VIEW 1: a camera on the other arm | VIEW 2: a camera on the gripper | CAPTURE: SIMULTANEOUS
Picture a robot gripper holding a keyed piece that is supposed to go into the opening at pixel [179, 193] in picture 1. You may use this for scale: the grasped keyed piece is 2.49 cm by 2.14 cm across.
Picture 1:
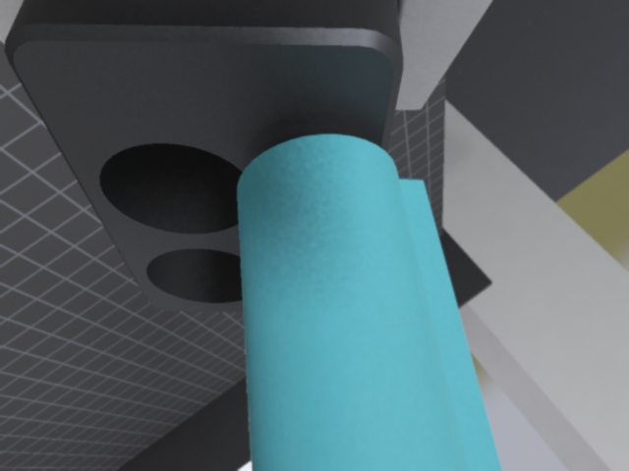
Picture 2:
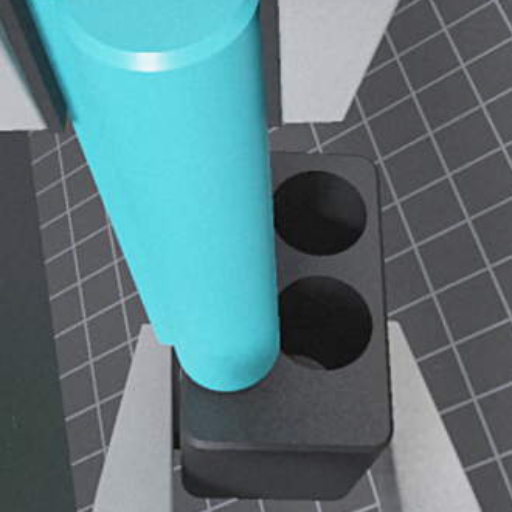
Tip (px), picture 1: (316, 181)
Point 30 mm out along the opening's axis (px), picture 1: (145, 397)
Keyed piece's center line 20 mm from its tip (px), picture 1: (336, 319)
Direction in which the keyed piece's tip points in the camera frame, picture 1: [-0.11, -0.85, 0.52]
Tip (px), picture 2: (228, 344)
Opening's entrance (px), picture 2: (321, 322)
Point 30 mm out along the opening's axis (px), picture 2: (345, 258)
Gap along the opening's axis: 2.7 mm
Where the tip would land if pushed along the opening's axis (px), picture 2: (227, 349)
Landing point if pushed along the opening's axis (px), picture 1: (316, 166)
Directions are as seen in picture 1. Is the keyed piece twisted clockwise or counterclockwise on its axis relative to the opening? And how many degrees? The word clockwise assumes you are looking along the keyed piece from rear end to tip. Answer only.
11° clockwise
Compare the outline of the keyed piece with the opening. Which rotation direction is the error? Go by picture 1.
Clockwise
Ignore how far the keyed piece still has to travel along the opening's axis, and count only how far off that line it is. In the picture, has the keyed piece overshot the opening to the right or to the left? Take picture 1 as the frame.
It has overshot to the right.
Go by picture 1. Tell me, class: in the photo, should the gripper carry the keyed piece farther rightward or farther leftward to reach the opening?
It should carry it farther leftward.
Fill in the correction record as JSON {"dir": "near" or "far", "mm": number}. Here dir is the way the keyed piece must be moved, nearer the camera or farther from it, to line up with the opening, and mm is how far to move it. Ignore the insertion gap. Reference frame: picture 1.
{"dir": "far", "mm": 9.8}
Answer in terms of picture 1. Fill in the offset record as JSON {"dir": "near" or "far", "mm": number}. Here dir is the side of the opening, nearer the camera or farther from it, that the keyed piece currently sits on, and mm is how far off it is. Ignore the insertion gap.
{"dir": "near", "mm": 9.8}
